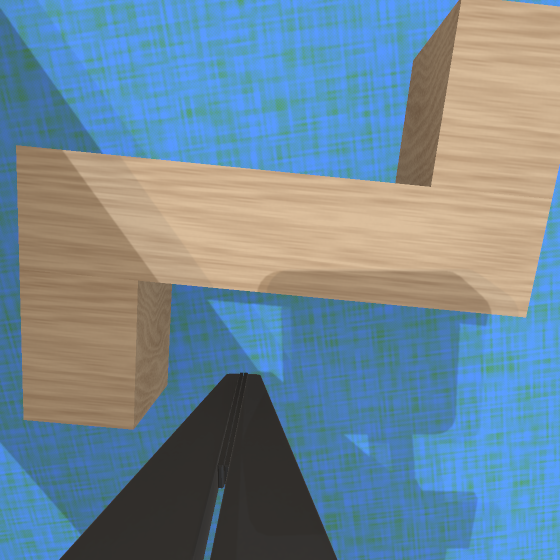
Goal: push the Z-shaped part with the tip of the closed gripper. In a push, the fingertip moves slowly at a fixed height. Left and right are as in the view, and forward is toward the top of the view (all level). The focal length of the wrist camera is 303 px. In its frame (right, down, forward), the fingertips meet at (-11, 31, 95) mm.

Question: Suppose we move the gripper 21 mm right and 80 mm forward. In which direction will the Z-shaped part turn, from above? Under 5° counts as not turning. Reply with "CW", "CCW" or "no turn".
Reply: no turn
